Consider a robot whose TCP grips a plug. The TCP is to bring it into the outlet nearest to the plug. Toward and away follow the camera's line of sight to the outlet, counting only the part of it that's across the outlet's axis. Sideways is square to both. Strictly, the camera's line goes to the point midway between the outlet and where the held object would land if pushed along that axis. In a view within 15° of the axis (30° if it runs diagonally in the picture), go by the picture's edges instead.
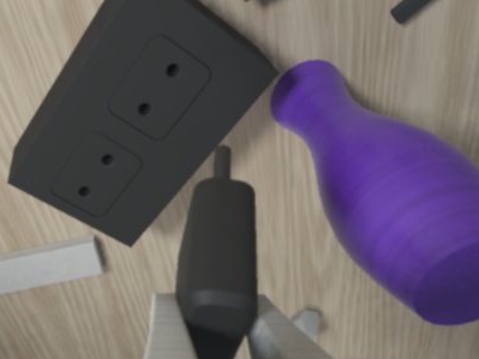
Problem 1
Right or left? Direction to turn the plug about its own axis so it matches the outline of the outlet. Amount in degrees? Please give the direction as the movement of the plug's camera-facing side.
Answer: Right, 31°
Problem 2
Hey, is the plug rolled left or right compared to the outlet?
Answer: Left
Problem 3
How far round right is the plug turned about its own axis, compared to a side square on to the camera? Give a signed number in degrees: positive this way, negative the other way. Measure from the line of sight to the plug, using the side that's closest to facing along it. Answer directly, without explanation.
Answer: 10
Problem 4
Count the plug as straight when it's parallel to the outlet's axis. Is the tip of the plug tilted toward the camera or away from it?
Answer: toward
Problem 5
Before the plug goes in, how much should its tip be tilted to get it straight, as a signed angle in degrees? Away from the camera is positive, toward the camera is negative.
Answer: +9°
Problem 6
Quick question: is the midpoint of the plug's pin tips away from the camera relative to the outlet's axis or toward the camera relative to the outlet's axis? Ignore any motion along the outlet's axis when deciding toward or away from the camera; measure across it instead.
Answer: Toward
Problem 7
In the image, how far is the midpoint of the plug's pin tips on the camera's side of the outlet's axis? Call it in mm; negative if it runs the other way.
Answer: 5.1
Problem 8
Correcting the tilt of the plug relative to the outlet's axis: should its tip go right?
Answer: No
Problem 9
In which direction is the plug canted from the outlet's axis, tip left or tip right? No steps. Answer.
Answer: Right
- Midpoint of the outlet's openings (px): (158, 90)
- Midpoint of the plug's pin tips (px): (215, 177)
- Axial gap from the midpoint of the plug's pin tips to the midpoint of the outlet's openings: 84.5 mm
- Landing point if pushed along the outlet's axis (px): (172, 71)
